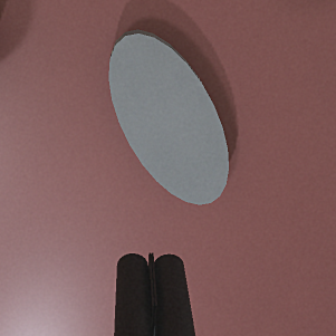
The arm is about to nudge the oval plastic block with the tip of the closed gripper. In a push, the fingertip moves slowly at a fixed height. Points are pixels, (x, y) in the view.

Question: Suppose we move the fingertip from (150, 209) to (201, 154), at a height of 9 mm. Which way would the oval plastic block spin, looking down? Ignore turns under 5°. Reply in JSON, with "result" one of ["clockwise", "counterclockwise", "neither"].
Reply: {"result": "counterclockwise"}
